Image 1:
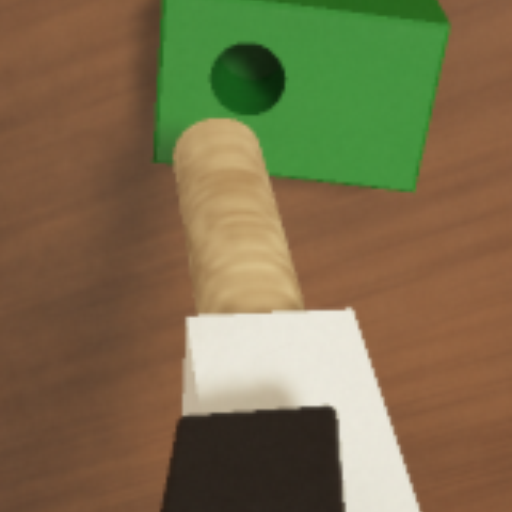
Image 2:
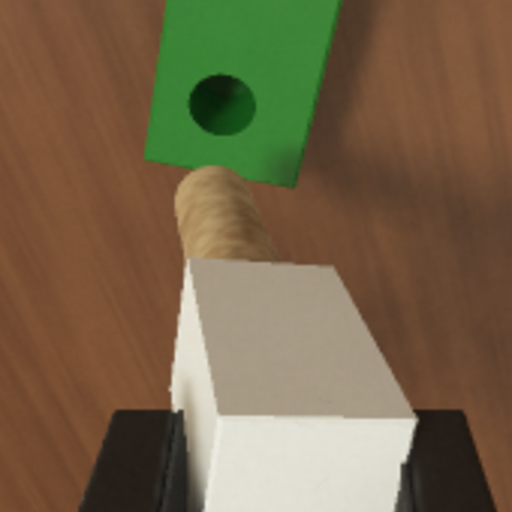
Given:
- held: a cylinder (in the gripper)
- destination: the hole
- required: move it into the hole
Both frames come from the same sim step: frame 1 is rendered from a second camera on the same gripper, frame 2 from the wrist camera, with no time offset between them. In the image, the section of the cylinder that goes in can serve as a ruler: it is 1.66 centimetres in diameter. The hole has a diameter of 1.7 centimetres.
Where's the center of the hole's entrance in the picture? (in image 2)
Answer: [222, 105]
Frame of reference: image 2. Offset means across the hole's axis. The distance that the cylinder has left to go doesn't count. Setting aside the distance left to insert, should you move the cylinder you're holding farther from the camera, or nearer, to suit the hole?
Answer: Nearer
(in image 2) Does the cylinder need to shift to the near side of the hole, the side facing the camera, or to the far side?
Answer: near
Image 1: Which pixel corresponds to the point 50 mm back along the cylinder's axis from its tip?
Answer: [256, 340]
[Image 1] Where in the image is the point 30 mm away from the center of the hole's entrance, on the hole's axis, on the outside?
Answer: [242, 129]
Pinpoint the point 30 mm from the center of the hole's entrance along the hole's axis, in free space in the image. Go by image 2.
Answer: [212, 161]
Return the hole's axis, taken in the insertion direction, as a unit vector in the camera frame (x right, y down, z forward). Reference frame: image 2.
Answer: [0.00, -0.52, 0.86]
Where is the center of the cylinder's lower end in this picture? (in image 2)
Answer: [213, 201]
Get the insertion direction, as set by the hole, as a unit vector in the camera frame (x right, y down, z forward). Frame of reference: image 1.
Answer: [0.00, -0.52, 0.86]
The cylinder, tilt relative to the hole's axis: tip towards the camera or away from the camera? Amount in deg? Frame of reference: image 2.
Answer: away, 11°
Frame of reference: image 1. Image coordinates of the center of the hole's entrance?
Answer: [247, 79]
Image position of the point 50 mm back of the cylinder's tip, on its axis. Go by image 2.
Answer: [245, 309]
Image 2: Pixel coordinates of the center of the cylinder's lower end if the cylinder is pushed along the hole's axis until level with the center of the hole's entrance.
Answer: [226, 121]
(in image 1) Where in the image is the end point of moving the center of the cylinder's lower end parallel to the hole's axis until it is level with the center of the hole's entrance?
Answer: [228, 85]
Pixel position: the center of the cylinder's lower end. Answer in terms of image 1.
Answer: [217, 155]
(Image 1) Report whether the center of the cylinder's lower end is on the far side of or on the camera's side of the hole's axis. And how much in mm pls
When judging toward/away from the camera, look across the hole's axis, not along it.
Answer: far side, 2 mm
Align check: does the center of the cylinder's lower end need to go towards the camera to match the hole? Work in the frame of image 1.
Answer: yes
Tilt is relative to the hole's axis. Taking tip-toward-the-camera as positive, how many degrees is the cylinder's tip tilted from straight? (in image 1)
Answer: 9 degrees
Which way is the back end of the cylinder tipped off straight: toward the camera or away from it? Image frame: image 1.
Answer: The back end is tipped away from the camera.
